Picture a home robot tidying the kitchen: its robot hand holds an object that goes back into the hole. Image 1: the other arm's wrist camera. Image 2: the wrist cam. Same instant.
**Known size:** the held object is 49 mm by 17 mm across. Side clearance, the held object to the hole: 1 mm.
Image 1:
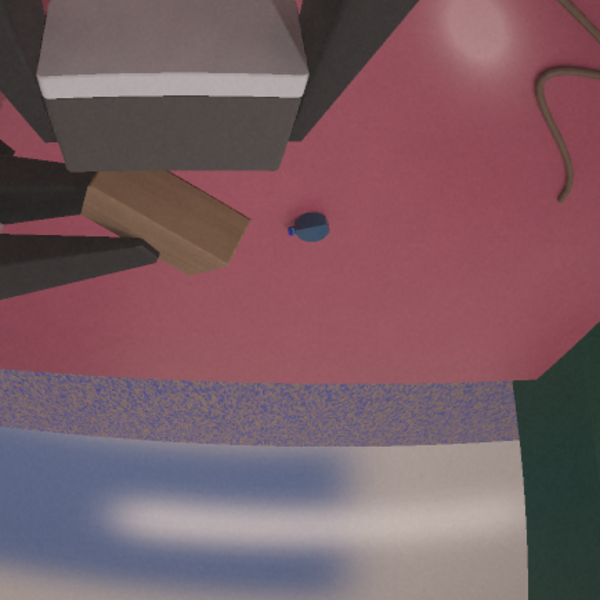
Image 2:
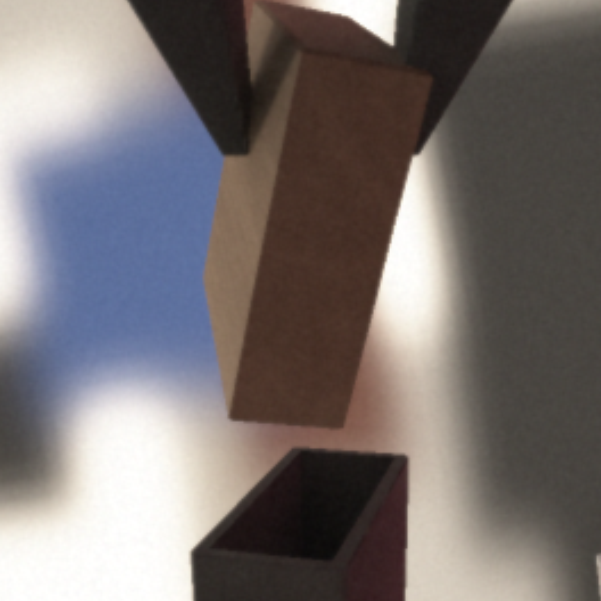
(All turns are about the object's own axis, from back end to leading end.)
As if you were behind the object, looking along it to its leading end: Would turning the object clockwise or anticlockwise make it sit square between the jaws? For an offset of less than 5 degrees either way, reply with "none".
Clockwise
